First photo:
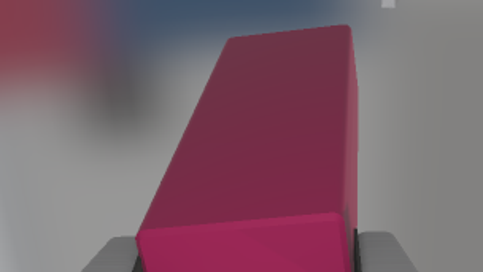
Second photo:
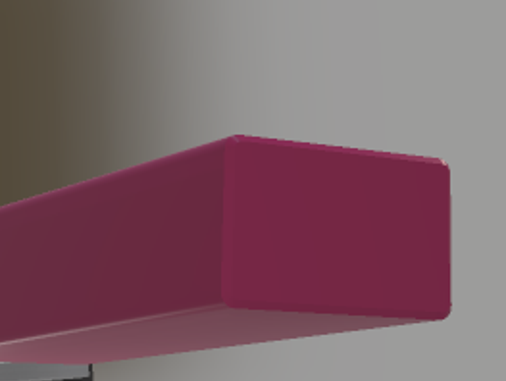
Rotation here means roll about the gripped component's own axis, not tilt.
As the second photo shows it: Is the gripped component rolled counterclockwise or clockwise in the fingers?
clockwise
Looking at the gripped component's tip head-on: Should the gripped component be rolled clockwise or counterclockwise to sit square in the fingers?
counterclockwise
